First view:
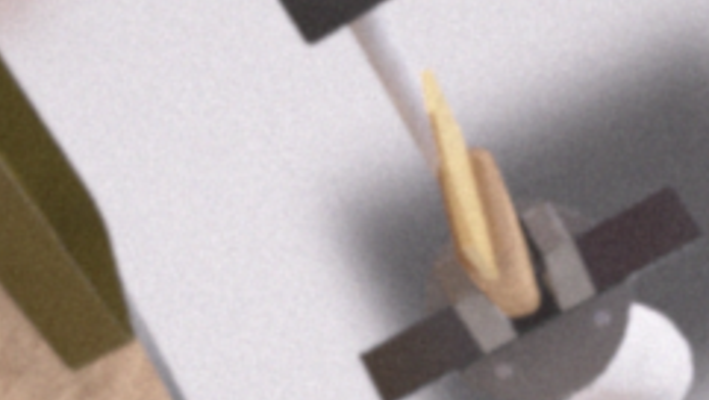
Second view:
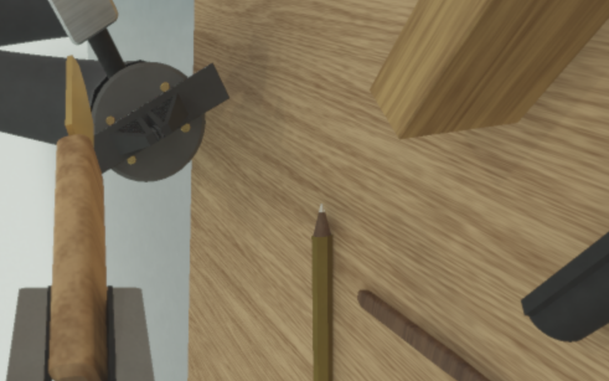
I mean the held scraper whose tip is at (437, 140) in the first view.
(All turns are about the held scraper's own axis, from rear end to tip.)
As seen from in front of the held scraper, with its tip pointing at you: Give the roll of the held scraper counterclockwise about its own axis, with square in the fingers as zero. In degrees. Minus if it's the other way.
-15
